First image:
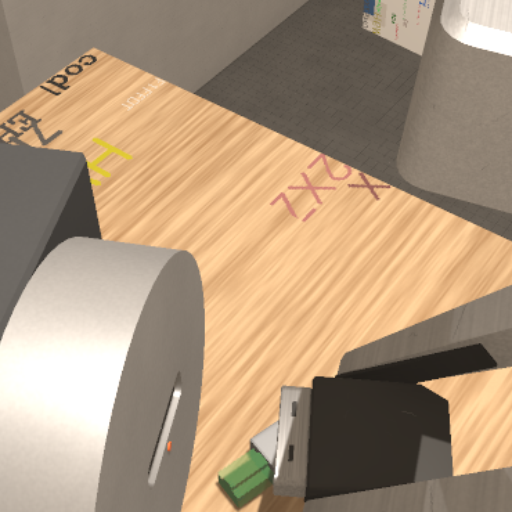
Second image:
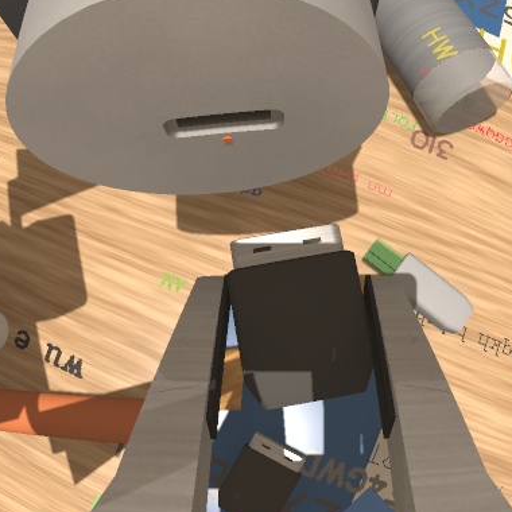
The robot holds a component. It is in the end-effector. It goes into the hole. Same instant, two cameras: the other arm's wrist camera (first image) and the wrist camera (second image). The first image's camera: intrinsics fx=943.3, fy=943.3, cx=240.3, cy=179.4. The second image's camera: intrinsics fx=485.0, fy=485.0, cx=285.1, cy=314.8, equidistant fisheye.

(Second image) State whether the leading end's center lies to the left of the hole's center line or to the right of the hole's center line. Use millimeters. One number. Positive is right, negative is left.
12
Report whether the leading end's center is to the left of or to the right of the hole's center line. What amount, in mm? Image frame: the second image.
12 mm right
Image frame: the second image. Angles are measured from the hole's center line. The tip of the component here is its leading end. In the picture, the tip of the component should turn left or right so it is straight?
right
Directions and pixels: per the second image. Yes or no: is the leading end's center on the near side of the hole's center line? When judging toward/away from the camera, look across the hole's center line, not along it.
No
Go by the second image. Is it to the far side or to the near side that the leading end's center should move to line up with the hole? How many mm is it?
15 mm to the near side
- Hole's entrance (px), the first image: (165, 428)
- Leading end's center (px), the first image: (277, 438)
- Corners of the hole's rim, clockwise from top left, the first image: (179, 365), (182, 387), (150, 495), (146, 474)
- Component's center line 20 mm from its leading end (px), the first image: (369, 445)
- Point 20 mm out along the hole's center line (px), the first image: (262, 444)
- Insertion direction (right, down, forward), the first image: [-0.98, -0.12, 0.17]
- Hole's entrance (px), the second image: (223, 123)
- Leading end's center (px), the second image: (284, 235)
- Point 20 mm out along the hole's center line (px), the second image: (227, 212)
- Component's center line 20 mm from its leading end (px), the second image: (300, 323)
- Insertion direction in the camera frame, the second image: [-0.07, -0.99, 0.14]
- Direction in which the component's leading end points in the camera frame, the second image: [-0.17, -0.98, 0.12]
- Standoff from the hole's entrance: 21 mm
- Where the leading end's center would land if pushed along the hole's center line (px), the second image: (277, 152)
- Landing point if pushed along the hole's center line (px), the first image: (184, 423)
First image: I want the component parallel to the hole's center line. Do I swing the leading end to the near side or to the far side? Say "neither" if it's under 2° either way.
Far side
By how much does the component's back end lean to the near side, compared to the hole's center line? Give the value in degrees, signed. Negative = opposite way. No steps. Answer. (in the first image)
-4
